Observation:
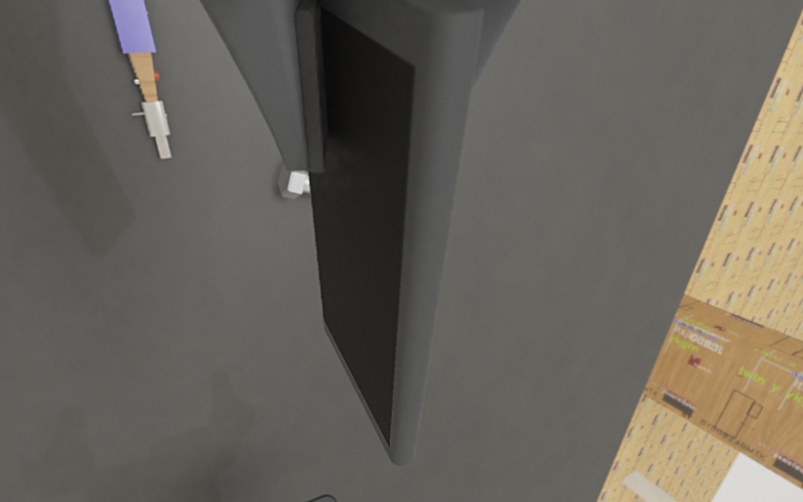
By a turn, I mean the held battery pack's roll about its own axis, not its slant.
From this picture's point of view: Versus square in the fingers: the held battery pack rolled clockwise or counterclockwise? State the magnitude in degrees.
23 deg counterclockwise

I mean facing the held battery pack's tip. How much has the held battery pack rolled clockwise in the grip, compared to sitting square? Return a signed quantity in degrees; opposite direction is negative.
23
